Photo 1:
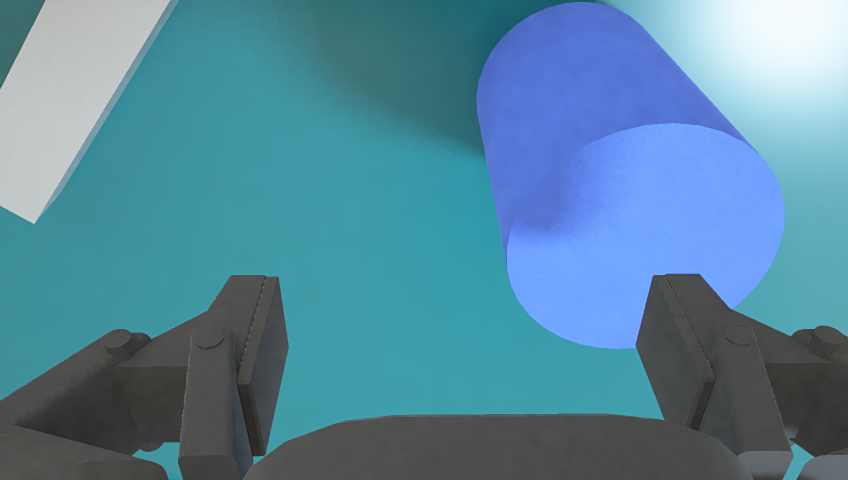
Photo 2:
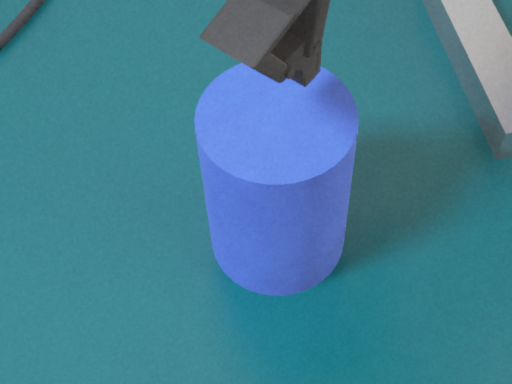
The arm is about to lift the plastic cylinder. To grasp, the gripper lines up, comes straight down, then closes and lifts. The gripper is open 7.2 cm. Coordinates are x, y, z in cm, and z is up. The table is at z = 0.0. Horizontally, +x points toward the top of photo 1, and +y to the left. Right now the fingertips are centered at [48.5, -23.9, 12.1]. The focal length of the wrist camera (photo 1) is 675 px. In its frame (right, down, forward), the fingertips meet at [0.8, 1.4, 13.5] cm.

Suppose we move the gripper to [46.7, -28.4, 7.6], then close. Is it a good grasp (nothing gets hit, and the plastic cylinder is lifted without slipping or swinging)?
Yes.

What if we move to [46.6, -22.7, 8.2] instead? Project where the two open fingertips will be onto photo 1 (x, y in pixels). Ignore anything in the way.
[271, 270] and [543, 269]

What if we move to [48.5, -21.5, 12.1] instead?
[164, 313] and [524, 311]
